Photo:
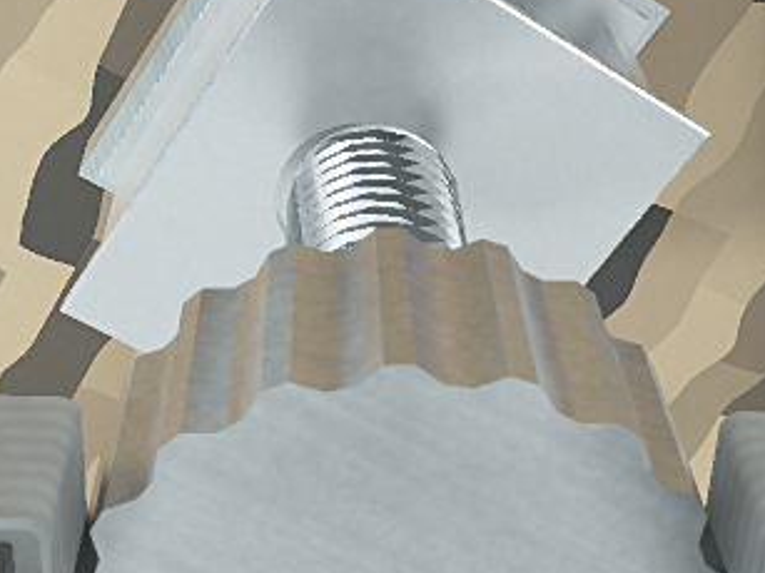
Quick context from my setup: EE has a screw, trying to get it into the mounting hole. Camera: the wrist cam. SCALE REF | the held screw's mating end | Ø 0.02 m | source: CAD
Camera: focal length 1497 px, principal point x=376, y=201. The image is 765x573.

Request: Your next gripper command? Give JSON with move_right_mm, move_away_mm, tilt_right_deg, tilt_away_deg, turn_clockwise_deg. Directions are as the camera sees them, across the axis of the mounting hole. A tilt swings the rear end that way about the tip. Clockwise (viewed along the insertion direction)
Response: {"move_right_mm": -1.5, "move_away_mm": 4.6, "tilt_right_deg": 0, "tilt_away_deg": 2, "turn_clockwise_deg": 0}
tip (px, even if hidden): x=373, y=198
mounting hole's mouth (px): x=360, y=200
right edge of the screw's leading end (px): x=451, y=193
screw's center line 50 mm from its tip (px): x=388, y=455
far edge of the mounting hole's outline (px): x=365, y=274
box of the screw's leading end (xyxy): [295, 127, 450, 266]
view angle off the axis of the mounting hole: 28°
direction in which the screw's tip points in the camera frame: [-0.03, -0.44, 0.90]
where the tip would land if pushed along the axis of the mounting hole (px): x=370, y=166
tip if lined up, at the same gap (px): x=362, y=233
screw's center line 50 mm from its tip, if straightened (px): x=392, y=468
